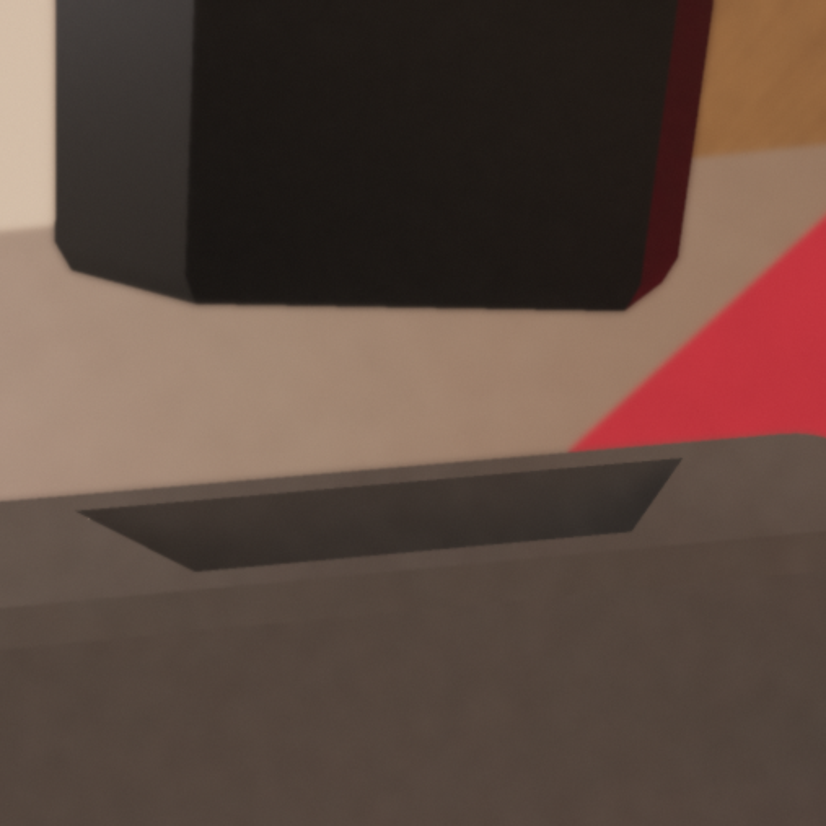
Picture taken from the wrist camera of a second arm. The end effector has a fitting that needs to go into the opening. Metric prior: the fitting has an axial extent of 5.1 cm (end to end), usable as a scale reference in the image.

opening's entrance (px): (399, 515)
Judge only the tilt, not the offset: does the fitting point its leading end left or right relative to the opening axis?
left
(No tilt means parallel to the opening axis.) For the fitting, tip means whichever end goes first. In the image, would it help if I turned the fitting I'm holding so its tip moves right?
Yes
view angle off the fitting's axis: 79.0°
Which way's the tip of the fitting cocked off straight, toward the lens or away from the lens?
Toward
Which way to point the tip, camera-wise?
Away from the camera.
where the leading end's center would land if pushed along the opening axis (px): (399, 516)
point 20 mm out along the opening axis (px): (395, 180)
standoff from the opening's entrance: 13.8 mm
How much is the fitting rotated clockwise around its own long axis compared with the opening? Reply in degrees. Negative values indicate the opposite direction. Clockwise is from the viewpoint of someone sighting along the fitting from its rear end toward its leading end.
-3.1
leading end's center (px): (396, 292)
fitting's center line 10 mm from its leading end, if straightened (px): (394, 110)
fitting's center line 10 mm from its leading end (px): (410, 108)
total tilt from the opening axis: 7.2°
